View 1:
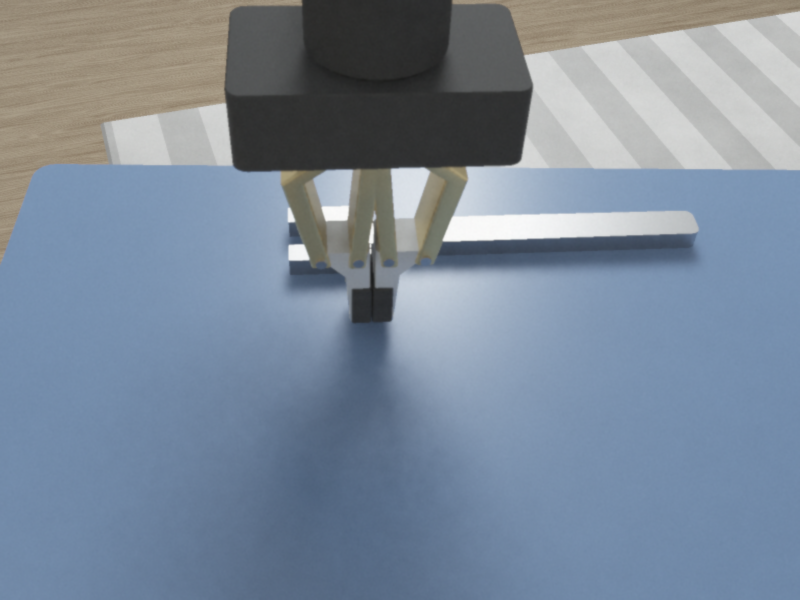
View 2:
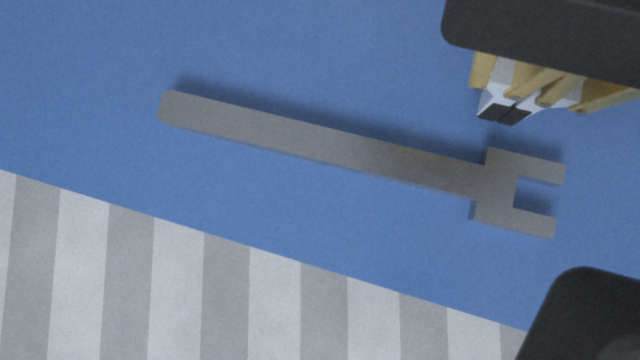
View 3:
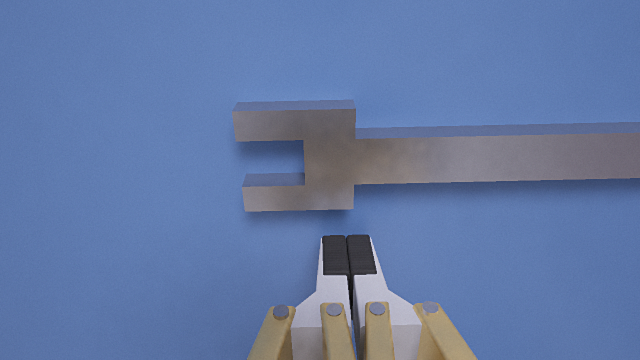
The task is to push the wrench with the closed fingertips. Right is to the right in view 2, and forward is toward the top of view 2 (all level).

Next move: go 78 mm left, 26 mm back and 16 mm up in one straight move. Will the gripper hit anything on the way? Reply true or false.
false
